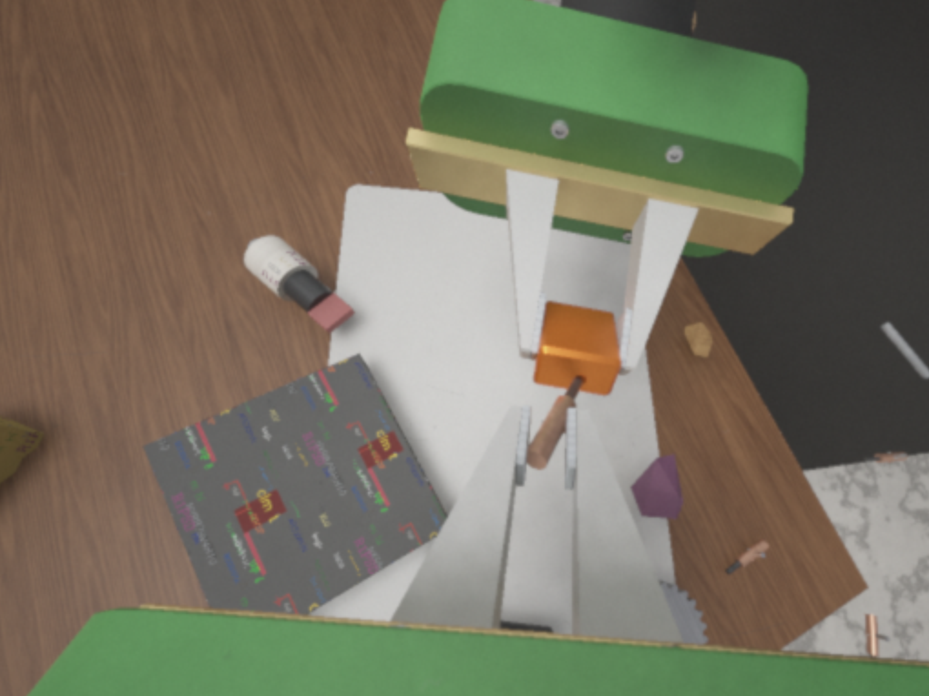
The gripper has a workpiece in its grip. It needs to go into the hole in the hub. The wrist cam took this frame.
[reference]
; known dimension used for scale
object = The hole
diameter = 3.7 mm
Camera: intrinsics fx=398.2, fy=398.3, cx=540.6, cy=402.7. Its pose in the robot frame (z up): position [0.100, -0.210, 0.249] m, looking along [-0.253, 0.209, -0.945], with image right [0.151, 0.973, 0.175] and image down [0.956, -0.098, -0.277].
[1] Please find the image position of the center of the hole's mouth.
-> [580, 379]

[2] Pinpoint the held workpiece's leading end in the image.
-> [577, 382]

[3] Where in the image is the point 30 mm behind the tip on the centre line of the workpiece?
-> [540, 450]

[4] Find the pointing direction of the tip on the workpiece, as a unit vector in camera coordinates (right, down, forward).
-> [0.38, -0.61, 0.70]

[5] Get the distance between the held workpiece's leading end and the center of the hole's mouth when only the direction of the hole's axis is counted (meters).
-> 0.0009 m

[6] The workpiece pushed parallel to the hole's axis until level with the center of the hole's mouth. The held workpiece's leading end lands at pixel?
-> [577, 380]

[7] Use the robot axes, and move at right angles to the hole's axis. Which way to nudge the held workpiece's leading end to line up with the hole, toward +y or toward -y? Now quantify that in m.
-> +y, 0.0008 m

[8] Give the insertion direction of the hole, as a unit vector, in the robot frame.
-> [-0.82, 0.28, -0.51]

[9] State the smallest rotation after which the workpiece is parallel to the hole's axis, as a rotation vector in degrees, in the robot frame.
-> [-10, -1, 16]

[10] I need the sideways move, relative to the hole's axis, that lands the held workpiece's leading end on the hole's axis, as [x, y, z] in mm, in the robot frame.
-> [0.0, 0.8, 0.5]

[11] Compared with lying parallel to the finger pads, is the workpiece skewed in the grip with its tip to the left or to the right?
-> right

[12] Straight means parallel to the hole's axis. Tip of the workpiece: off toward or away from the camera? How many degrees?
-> Away, 2°

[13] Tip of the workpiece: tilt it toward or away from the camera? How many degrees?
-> Toward, 2°

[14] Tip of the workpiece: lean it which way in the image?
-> Left

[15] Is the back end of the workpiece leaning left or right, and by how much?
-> Left, 19°
